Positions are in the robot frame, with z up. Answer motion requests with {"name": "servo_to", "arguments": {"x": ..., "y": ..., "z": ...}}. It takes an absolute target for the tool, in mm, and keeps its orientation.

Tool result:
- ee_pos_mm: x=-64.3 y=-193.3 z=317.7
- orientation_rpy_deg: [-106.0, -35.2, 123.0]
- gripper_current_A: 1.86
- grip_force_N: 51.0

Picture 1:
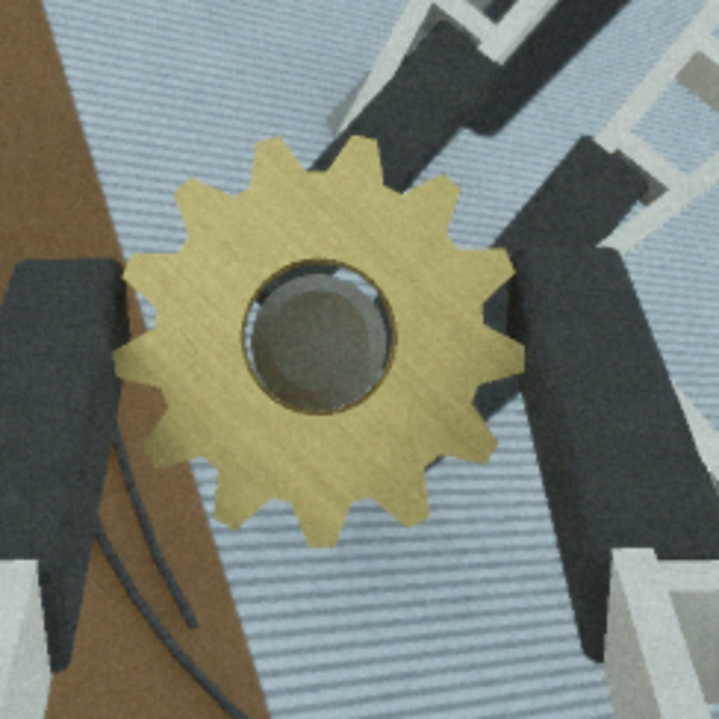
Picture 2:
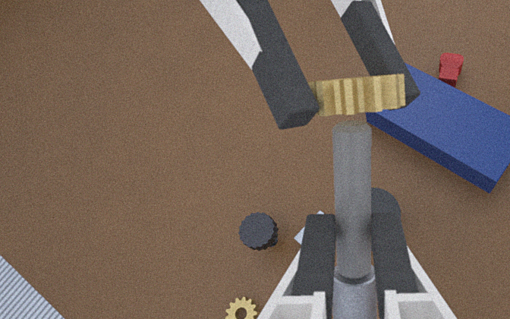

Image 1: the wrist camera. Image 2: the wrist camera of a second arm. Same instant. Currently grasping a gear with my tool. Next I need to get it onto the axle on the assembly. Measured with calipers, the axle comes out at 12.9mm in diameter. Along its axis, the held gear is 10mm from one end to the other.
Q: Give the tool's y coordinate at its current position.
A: -193.3 mm
